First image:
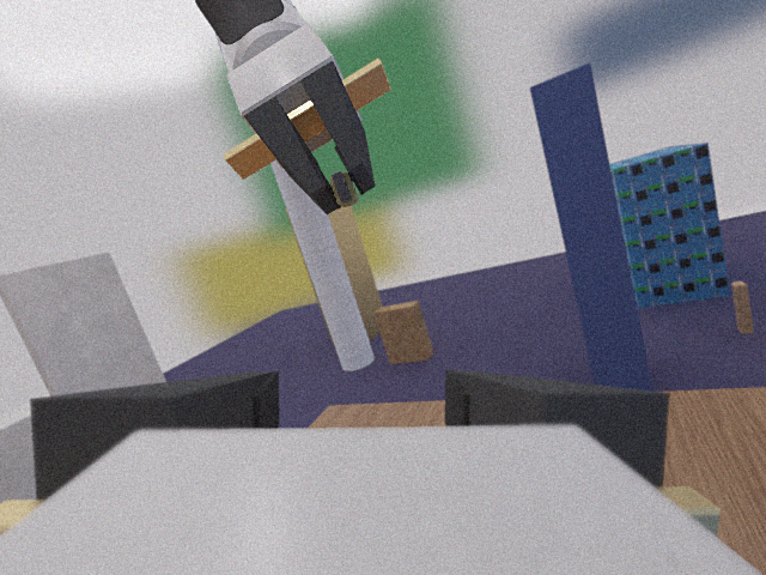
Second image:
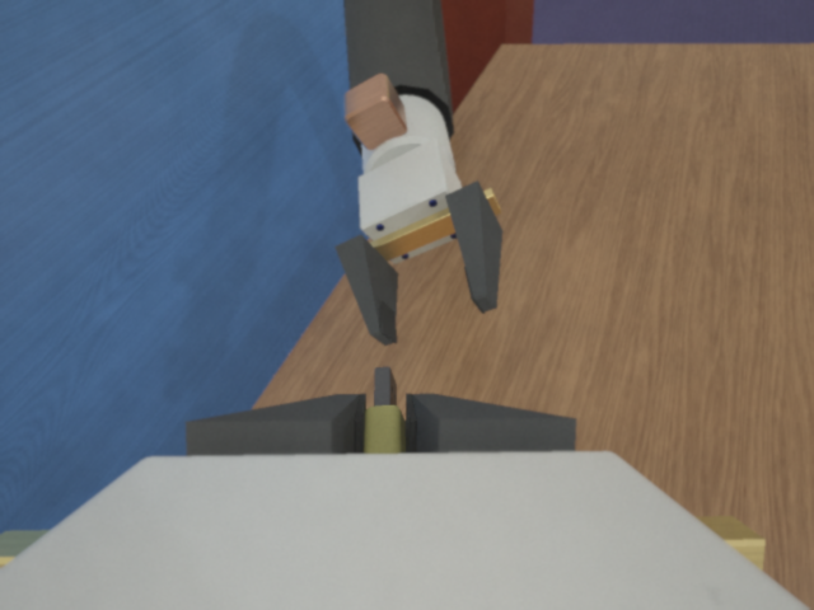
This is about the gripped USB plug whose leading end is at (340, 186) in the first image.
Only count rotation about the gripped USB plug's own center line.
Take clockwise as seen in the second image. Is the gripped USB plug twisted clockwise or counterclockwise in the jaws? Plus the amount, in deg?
11 degrees counterclockwise
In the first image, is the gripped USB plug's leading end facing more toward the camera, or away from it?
toward
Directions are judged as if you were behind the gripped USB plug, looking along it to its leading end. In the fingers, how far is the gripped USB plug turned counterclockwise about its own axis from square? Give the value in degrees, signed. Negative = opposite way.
11
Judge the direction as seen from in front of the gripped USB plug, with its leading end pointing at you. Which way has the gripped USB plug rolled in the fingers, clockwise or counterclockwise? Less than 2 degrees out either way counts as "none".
clockwise
